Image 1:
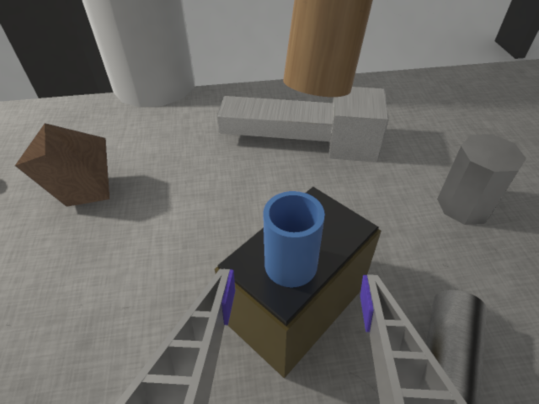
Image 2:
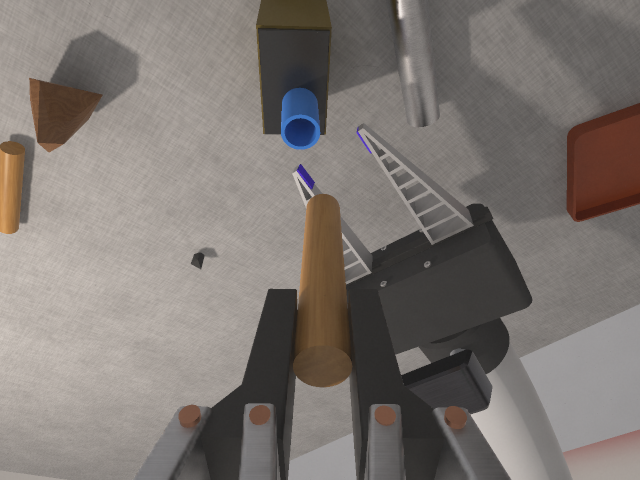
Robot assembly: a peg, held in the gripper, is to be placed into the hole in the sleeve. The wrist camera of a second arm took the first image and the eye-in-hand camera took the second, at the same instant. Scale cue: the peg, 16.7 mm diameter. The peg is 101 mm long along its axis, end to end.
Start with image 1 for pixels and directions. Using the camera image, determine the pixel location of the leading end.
(317, 84)
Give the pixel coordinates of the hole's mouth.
(293, 213)
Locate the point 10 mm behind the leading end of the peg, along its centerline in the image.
(325, 41)
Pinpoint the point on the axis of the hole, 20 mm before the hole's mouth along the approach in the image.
(295, 174)
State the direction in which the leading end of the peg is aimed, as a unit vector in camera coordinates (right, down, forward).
[-0.13, 0.82, 0.56]
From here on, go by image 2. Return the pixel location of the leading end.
(323, 209)
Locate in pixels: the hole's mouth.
(300, 132)
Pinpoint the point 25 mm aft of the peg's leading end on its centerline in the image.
(323, 233)
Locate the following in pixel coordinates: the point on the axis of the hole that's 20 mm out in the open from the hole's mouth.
(301, 151)
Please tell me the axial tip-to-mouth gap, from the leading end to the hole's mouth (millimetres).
61.2
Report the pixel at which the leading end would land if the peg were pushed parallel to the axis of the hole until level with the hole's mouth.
(317, 142)
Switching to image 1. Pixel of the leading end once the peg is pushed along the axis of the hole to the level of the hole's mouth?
(303, 238)
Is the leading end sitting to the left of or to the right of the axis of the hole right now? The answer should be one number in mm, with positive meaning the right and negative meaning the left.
+4.3
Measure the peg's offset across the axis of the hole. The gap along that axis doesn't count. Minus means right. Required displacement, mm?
4.3 mm
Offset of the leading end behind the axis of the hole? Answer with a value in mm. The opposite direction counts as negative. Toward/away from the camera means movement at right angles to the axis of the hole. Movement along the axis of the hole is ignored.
-11.7
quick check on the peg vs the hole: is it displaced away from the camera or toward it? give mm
toward the camera, 11.7 mm
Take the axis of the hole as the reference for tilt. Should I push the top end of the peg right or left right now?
Left
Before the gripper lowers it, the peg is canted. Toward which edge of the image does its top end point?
Right
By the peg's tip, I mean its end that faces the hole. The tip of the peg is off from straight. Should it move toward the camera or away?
away
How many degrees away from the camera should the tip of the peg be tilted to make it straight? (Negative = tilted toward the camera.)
14°
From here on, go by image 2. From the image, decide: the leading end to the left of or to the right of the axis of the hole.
right
